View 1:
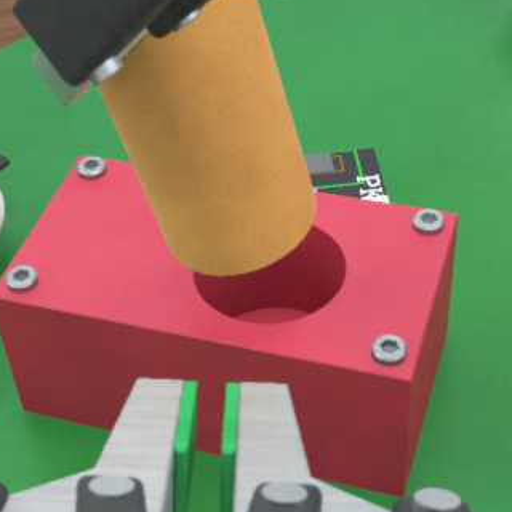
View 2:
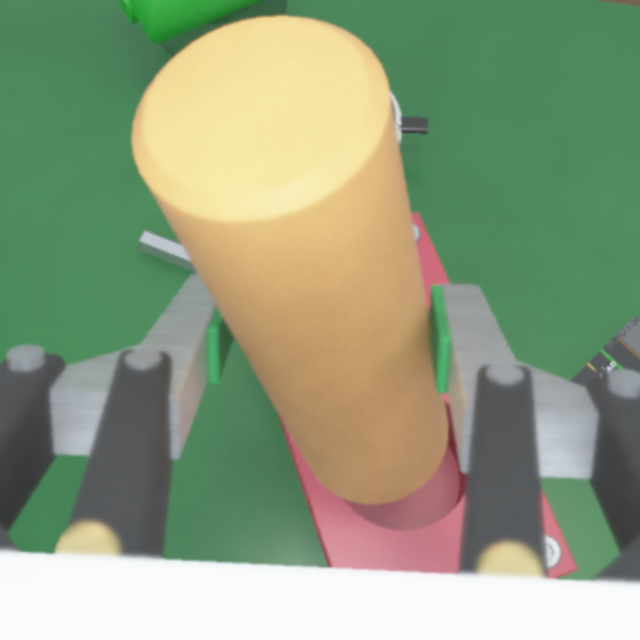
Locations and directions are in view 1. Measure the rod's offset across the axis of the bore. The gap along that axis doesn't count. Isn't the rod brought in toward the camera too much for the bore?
Yes

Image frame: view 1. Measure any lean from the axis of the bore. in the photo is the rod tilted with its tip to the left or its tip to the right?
right

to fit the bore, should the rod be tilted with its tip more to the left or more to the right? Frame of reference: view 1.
left

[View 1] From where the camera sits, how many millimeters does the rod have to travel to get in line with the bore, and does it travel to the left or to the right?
4.7 mm, to the right

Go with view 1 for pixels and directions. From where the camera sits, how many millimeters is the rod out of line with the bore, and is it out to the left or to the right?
4.7 mm, to the left

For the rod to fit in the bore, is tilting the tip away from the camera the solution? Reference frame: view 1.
No
